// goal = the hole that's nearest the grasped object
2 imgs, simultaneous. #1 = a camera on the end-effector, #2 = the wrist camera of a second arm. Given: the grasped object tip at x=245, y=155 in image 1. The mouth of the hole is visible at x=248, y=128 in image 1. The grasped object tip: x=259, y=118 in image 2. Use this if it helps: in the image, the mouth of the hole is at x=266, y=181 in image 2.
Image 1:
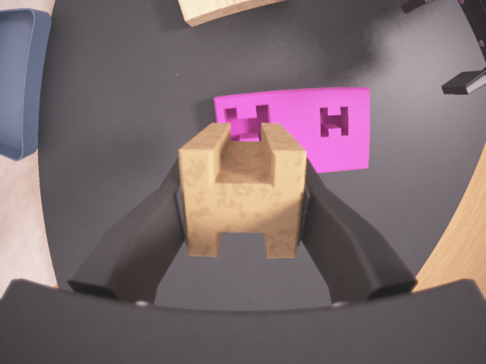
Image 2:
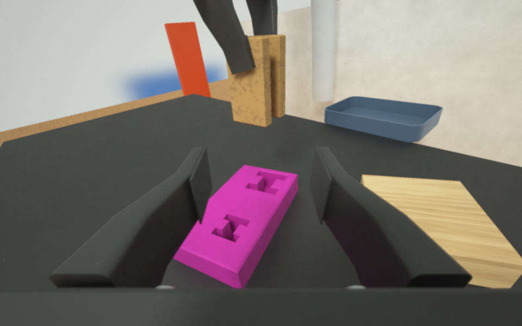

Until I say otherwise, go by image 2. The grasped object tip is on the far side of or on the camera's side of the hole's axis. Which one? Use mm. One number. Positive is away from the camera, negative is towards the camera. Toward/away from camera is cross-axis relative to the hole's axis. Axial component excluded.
1.2

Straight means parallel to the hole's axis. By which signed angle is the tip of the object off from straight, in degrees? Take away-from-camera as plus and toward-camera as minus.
+2°

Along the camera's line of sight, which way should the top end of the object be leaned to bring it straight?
Away from the camera

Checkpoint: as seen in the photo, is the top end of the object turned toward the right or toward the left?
right

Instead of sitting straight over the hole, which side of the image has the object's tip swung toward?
Left

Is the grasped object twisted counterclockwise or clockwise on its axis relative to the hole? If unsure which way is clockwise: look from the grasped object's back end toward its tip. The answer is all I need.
clockwise
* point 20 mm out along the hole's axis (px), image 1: x=247, y=133
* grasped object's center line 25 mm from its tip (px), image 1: x=244, y=167
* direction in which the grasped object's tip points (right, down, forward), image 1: [0.03, -0.31, 0.95]
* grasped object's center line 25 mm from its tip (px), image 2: x=258, y=93
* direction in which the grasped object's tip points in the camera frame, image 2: [0.05, 0.85, 0.53]
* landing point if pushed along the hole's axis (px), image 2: x=266, y=180
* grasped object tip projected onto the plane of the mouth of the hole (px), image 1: x=246, y=129
